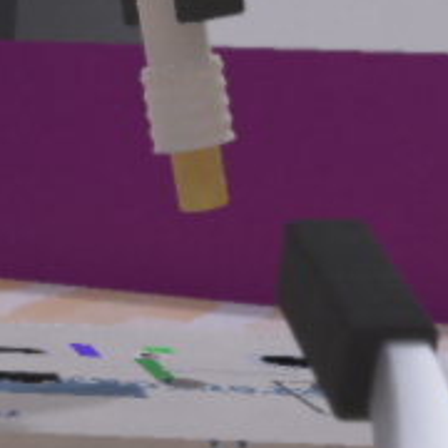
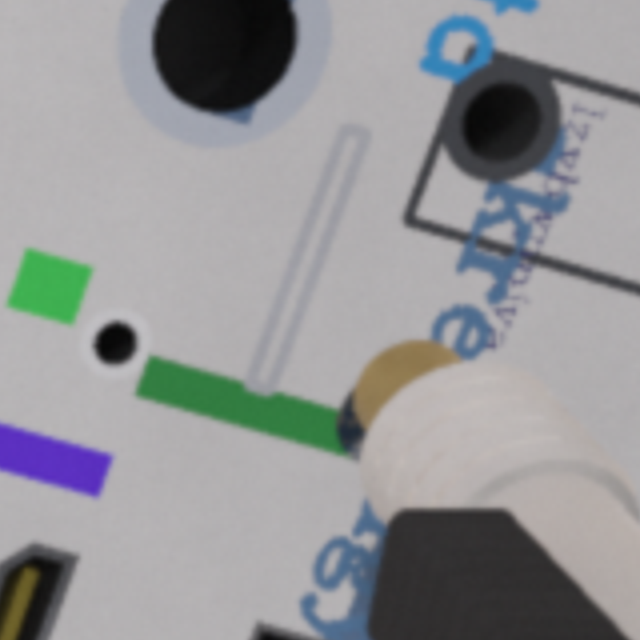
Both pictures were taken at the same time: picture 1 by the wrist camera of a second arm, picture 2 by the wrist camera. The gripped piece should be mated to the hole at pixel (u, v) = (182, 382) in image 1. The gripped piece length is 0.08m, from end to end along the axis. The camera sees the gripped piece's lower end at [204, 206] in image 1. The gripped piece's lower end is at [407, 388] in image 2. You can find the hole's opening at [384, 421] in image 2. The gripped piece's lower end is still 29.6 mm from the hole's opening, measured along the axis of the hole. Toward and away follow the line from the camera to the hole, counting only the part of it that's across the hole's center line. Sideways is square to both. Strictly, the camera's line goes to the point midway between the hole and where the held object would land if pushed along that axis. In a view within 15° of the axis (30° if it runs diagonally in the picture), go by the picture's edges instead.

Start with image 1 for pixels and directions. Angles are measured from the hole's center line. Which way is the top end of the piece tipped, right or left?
It's tipped left.
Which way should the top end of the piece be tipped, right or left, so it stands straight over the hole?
It should be tipped right.
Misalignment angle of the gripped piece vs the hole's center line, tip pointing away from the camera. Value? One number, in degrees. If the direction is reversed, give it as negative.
6.7
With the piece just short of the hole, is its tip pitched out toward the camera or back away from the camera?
Back away from the camera
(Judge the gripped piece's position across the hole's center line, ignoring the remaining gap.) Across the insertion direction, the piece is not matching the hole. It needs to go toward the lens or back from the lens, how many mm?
Toward the lens, 13.0 mm.
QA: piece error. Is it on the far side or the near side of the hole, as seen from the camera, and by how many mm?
Far side, 13.0 mm
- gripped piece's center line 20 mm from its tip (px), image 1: [185, 94]
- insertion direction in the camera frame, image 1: [-0.05, 0.99, 0.12]
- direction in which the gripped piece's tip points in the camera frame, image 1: [0.20, 0.96, 0.18]
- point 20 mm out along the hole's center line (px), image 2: [479, 465]
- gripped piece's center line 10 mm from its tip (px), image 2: [454, 445]
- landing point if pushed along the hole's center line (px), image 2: [275, 334]
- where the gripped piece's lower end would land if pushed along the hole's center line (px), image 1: [192, 370]
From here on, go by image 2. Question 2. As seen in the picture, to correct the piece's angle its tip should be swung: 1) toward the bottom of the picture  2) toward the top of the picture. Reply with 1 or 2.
1
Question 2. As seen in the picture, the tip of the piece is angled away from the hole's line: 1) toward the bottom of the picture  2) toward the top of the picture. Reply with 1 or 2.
2
